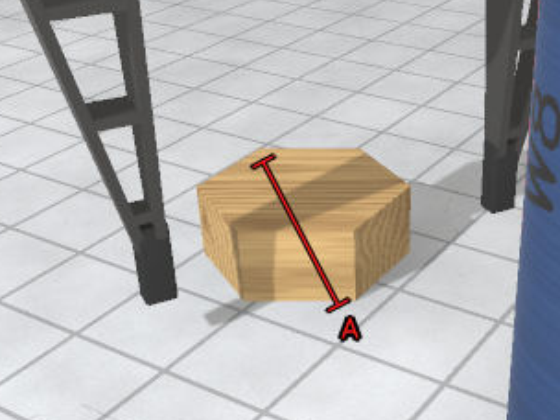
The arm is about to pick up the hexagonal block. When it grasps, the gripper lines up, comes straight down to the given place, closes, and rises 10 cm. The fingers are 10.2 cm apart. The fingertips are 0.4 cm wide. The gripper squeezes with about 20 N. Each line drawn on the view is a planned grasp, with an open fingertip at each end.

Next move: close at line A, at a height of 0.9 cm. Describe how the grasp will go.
It's held firmly, and lifts cleanly.
